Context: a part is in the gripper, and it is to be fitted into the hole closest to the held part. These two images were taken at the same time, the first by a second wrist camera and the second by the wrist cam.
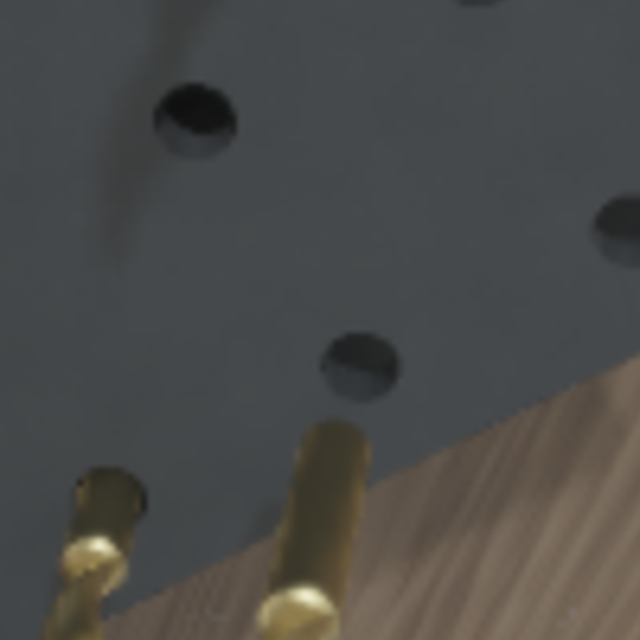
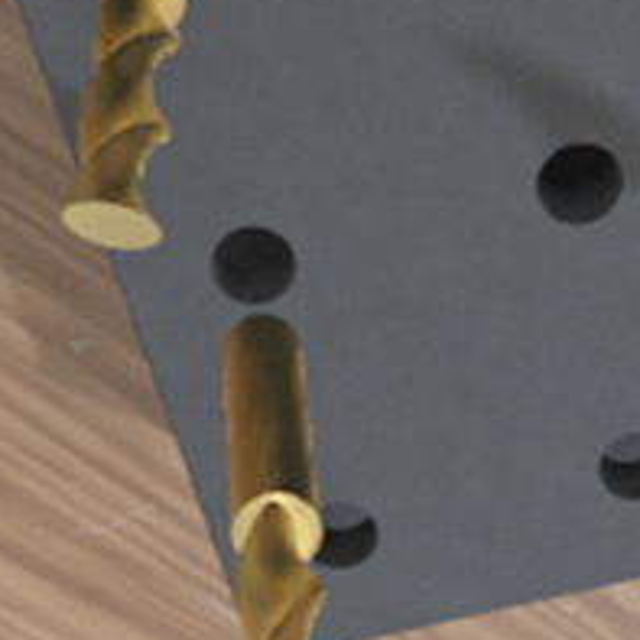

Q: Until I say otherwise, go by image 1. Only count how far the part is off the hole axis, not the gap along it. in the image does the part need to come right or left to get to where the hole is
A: right

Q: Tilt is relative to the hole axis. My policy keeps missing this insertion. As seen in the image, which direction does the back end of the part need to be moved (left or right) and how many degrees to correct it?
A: Right, 3.4 degrees

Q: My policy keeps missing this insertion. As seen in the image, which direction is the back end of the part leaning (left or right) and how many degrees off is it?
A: Left, 3.4 degrees
